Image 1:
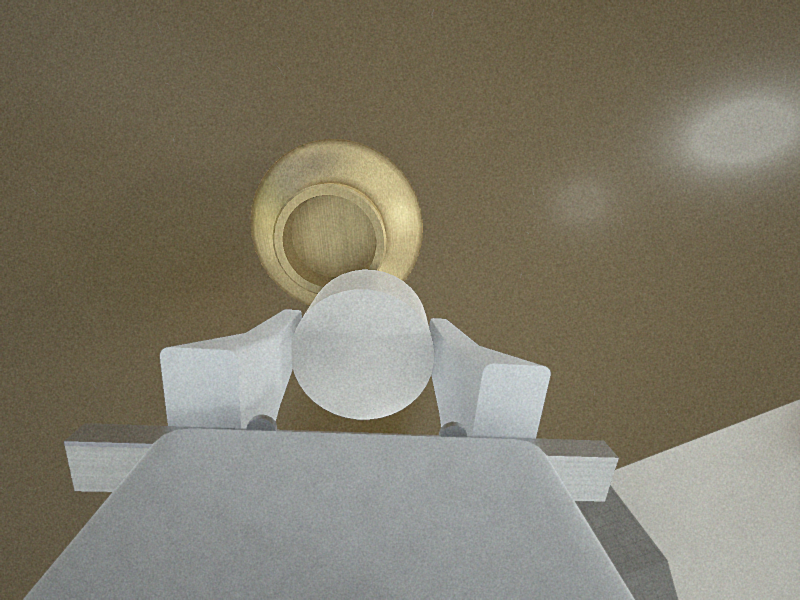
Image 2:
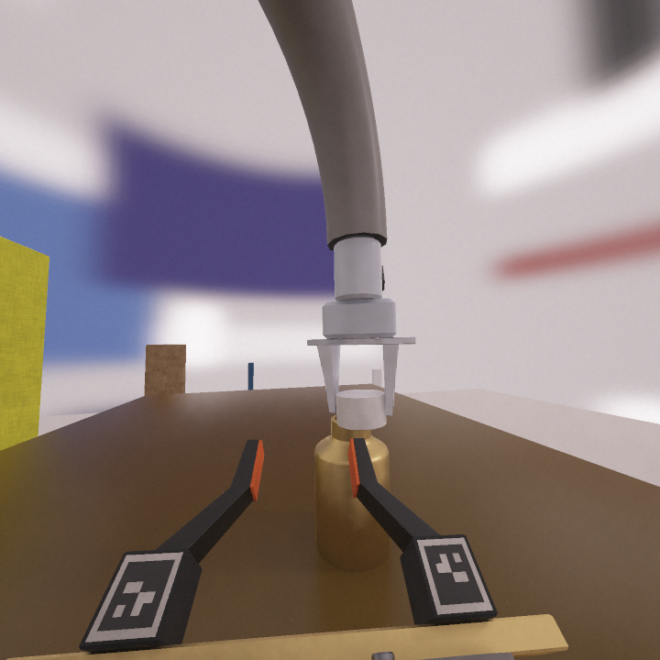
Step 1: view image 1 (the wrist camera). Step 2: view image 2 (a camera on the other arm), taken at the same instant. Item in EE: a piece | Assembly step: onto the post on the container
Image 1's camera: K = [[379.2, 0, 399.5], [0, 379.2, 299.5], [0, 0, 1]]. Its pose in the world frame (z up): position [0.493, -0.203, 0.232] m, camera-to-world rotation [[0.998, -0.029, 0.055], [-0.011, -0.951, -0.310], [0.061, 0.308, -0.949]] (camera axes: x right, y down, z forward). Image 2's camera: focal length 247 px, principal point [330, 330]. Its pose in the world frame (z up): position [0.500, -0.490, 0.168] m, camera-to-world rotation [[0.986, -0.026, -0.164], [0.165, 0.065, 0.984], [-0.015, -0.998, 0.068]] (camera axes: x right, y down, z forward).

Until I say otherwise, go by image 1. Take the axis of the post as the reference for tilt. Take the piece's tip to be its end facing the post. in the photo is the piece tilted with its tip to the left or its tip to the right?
right

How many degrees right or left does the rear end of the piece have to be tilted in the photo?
2° right.

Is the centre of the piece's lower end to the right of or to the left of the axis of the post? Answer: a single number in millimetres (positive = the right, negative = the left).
21

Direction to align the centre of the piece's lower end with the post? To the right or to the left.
left

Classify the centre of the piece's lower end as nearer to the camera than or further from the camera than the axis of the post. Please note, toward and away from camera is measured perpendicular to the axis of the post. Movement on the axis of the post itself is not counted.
further

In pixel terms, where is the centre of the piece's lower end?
[367, 327]

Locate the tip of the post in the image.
[329, 243]

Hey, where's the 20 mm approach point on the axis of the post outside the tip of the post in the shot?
[322, 253]

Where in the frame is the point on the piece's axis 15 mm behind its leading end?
[365, 343]

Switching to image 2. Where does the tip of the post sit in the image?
[350, 418]

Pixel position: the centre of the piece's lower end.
[361, 422]

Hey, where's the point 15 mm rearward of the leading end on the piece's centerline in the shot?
[360, 405]

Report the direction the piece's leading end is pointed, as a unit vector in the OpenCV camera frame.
[0.05, 1.00, -0.08]

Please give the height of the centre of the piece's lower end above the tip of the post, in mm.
5

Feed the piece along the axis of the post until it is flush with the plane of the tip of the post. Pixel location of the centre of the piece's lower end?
[361, 428]

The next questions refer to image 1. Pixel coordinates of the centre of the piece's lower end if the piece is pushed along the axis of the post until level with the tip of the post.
[368, 322]

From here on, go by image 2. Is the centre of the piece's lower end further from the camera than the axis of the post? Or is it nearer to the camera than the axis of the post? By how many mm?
32 mm nearer

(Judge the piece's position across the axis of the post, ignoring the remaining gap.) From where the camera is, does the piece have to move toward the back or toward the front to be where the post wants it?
back
